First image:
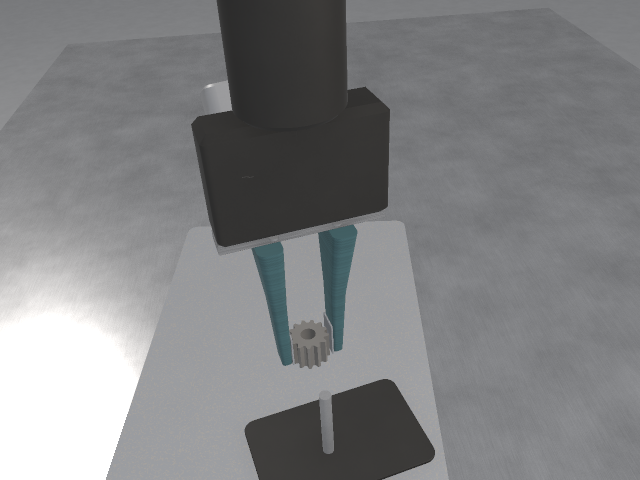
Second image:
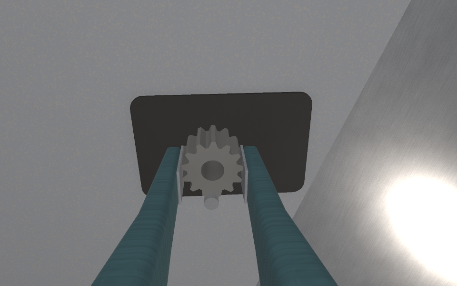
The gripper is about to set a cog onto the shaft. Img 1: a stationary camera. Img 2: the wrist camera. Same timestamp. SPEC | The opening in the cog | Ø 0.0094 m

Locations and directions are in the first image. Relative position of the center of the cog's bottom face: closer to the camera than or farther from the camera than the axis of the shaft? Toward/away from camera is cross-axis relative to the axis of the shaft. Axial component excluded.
Farther

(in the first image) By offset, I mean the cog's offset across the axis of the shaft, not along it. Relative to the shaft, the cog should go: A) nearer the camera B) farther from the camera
A

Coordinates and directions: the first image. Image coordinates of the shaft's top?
(325, 395)

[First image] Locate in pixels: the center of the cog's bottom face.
(309, 353)

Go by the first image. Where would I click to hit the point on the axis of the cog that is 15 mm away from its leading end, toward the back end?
(308, 336)

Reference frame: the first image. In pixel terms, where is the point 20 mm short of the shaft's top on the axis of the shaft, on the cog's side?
(323, 372)

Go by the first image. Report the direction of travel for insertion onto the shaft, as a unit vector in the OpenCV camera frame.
[0.05, 0.81, 0.59]

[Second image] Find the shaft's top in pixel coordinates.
(211, 203)

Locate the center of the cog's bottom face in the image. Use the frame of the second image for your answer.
(212, 151)

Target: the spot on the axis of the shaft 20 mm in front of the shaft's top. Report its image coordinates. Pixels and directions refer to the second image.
(211, 230)

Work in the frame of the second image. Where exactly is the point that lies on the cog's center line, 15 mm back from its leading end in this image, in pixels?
(212, 167)

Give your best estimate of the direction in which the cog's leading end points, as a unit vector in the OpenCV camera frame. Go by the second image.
[-0.05, -0.42, 0.90]

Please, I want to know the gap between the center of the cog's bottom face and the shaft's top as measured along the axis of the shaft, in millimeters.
3.9 mm

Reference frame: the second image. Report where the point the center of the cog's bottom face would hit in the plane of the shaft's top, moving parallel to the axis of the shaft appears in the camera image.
(212, 147)

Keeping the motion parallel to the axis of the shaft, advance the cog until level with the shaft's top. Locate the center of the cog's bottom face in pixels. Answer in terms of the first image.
(310, 358)
